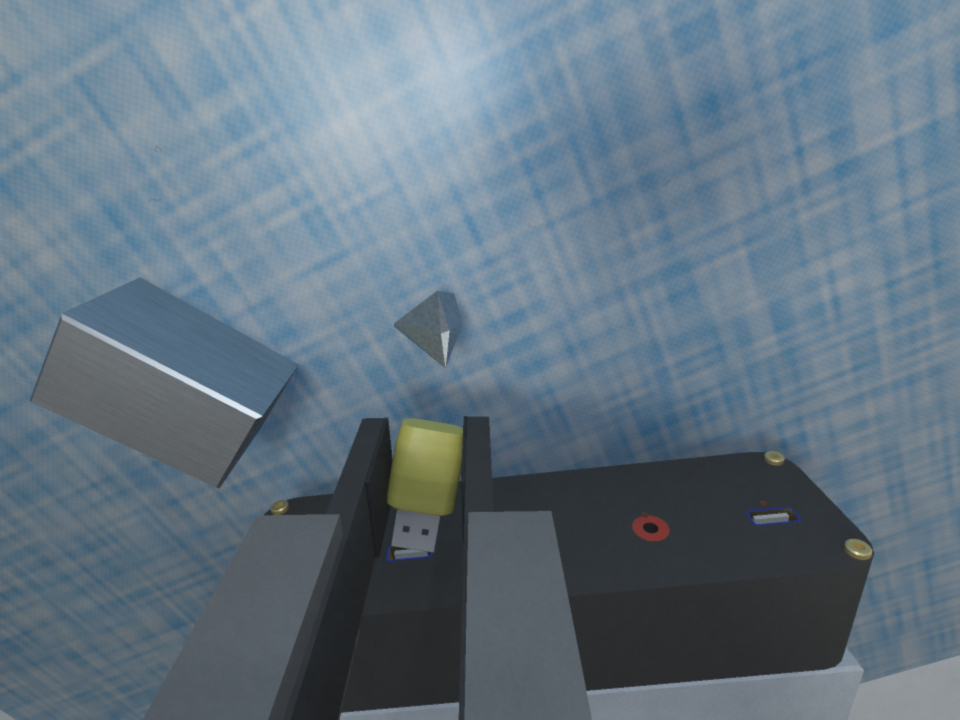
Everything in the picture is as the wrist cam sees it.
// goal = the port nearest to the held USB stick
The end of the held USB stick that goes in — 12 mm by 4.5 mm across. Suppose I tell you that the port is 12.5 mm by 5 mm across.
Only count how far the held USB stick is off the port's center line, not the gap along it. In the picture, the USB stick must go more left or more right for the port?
More left

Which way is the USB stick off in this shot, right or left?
It's off to the right.

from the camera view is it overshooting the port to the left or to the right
to the right

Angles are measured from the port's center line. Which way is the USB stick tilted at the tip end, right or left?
Left

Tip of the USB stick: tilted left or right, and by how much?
Left by 20°

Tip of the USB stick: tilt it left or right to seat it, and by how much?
Right by 20°

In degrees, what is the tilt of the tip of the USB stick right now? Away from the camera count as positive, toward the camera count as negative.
-13°

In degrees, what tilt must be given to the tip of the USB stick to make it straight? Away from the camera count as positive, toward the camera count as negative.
+13°

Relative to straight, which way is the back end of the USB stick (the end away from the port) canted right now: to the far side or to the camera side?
Far side

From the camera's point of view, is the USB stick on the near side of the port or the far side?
The near side.
